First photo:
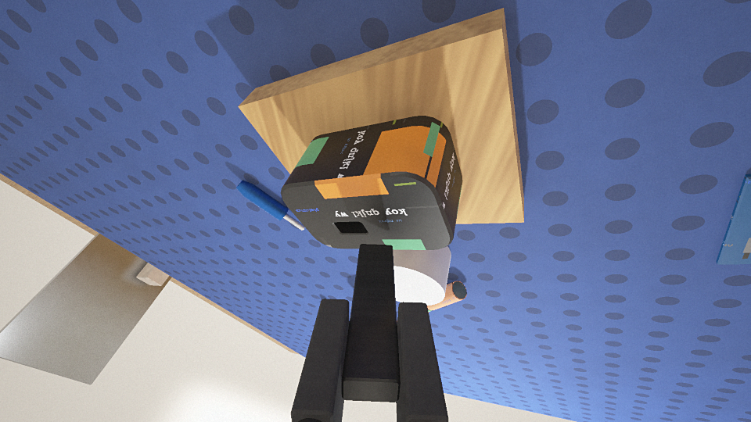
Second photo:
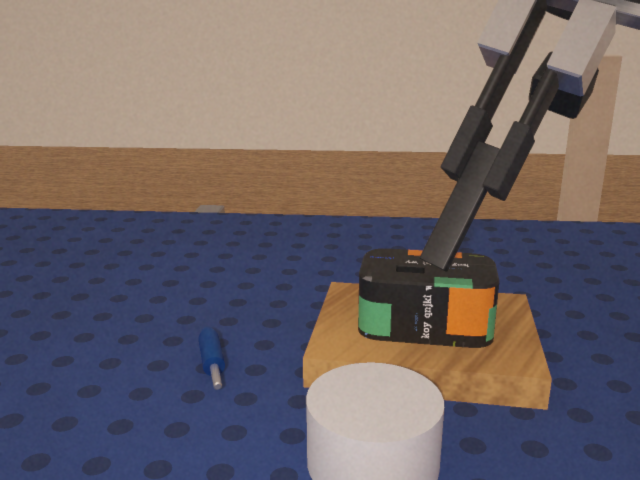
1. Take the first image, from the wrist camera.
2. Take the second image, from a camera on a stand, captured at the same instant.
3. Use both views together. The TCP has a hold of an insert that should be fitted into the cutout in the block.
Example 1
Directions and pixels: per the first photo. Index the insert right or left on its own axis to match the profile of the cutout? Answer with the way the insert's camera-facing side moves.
Left

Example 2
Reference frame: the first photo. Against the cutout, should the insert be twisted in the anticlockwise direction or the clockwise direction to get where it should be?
anticlockwise

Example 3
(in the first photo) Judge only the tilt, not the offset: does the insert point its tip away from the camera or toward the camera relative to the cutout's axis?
Away

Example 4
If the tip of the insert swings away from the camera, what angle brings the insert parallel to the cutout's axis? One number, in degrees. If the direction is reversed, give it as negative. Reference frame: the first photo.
-31

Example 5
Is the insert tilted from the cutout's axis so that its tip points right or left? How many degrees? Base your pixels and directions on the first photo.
Left, 7°

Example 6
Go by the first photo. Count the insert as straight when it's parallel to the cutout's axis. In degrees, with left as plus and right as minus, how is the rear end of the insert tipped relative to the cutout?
-7°
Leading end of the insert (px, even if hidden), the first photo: (375, 251)
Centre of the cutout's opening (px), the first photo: (350, 228)
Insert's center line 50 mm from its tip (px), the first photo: (372, 349)
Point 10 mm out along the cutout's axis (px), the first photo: (342, 247)
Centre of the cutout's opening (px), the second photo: (410, 269)
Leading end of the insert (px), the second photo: (432, 265)
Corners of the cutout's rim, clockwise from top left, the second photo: (396, 265), (424, 266), (424, 273), (395, 271)
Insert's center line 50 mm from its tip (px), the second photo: (480, 170)
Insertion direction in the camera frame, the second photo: [0.00, 0.94, 0.35]
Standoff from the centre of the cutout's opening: 6.1 mm
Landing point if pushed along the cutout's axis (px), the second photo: (432, 277)
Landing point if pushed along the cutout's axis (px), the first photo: (379, 239)

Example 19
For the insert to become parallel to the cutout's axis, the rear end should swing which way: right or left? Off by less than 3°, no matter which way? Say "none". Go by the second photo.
Left

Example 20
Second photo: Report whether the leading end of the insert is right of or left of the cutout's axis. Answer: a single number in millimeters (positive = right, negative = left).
10.7

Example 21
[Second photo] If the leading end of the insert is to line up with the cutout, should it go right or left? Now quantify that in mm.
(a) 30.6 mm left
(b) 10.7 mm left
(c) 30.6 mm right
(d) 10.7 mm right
b
